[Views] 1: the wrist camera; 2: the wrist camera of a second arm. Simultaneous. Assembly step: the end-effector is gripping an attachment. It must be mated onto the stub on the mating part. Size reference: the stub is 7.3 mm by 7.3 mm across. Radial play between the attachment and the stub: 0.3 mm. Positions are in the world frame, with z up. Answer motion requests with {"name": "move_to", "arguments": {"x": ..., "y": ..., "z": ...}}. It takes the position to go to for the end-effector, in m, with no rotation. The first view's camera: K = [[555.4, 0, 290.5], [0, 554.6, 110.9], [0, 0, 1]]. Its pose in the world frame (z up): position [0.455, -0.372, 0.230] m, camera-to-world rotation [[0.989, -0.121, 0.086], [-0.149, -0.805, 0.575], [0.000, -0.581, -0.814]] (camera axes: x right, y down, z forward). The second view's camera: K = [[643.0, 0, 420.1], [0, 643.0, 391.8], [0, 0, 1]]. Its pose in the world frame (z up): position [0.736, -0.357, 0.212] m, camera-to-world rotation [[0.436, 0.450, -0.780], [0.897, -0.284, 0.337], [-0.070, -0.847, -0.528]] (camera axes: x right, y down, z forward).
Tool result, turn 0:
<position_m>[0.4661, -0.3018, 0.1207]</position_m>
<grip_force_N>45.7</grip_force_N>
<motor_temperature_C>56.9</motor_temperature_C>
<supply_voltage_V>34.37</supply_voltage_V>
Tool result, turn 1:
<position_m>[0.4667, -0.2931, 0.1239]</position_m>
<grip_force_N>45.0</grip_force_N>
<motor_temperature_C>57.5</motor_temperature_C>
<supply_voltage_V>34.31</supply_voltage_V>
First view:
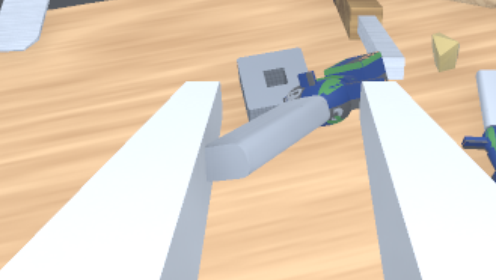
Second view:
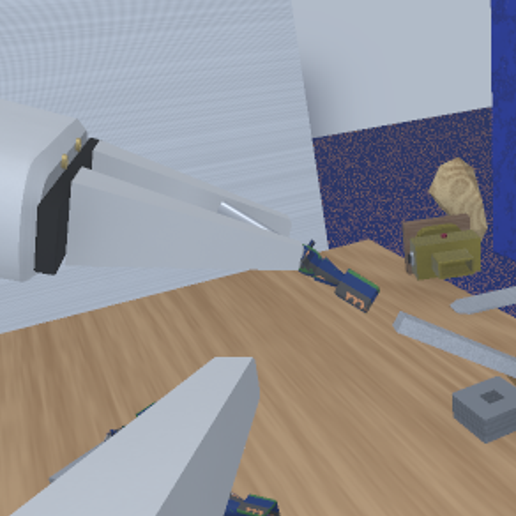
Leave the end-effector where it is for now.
{"name": "move_to", "arguments": {"x": 0.4667, "y": -0.2931, "z": 0.1239}}

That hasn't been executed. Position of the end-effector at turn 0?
[0.4661, -0.3018, 0.1207]

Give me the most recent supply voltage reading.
34.31 V
